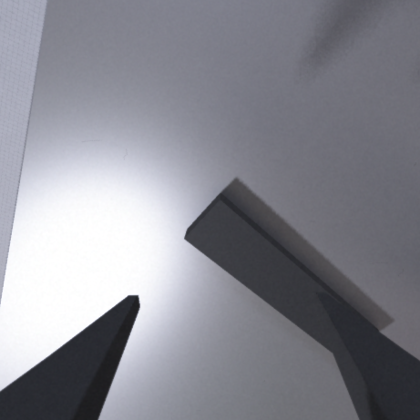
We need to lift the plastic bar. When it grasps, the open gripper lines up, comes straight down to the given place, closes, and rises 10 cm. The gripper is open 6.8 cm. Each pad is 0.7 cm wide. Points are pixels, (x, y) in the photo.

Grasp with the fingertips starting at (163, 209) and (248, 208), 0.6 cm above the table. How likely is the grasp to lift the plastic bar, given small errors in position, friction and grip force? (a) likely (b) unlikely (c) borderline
b
